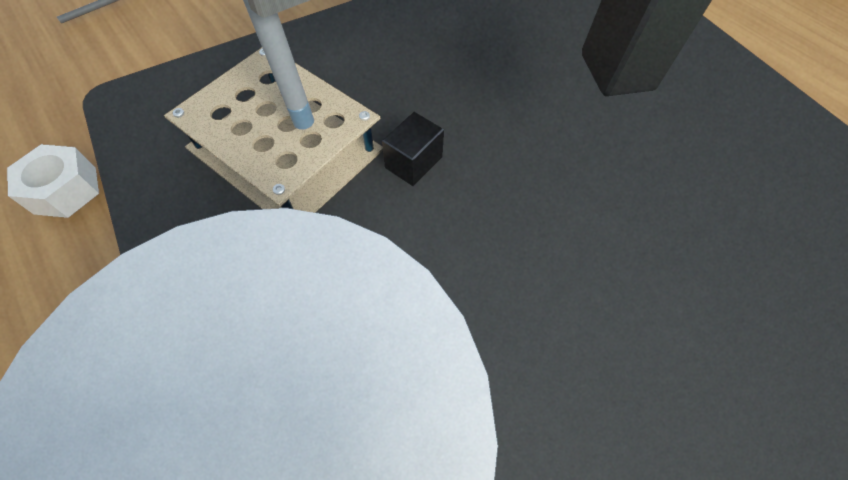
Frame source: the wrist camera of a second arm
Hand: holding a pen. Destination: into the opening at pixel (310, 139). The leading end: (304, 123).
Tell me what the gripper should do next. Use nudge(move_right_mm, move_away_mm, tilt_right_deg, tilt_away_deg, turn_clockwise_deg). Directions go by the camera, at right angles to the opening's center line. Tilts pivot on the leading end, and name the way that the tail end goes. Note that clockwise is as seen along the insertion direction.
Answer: nudge(0.6, -6.0, 2, -2, 0)

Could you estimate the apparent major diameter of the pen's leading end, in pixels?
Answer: 17

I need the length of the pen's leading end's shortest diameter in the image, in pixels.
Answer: 12

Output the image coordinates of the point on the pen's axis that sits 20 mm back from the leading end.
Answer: (292, 90)

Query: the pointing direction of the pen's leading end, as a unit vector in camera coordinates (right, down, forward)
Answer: [0.06, 0.49, 0.87]

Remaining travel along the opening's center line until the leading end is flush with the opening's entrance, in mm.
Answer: 5.5 mm

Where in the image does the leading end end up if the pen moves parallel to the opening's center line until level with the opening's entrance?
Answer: (306, 131)
